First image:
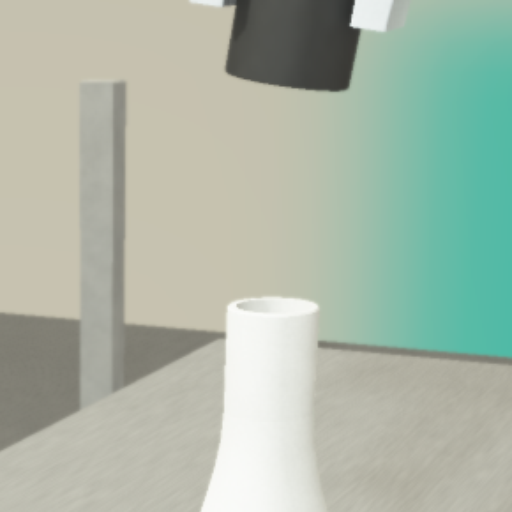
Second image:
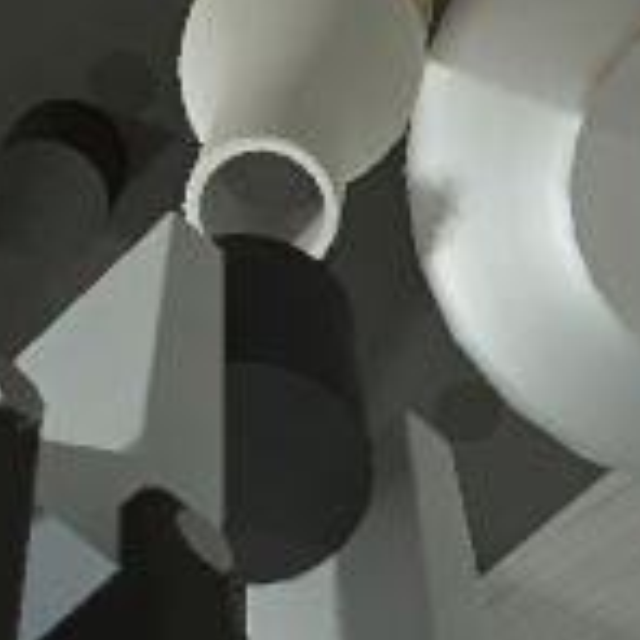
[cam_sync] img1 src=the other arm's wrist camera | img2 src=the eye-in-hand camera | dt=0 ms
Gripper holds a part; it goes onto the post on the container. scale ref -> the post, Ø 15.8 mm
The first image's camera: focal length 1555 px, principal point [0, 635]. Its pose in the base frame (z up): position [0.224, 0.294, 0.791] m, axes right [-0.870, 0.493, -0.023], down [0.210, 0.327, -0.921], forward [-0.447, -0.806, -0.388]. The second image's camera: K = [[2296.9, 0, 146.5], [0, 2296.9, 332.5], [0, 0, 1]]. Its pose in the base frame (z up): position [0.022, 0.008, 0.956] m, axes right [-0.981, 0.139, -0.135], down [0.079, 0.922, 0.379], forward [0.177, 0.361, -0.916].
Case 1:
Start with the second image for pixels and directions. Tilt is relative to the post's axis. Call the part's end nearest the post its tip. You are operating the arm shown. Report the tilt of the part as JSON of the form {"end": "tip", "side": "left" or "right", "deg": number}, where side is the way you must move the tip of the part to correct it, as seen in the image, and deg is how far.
{"end": "tip", "side": "right", "deg": 7}
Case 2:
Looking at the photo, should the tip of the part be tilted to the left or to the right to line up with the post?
To the right.
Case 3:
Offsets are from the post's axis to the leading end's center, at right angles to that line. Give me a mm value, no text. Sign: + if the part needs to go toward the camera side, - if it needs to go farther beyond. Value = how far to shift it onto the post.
-1.5
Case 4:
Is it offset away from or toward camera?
Toward
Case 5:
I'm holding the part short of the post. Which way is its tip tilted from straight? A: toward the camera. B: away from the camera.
A
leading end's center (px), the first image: [286, 80]
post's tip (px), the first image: [273, 305]
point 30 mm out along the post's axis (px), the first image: [281, 124]
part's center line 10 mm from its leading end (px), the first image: [298, 16]
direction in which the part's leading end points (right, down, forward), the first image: [-0.12, 0.89, 0.44]
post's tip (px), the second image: [261, 211]
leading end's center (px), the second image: [238, 339]
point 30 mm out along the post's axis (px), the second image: [231, 322]
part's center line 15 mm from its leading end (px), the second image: [239, 429]
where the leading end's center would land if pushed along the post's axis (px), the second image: [274, 200]
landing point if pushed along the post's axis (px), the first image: [276, 304]
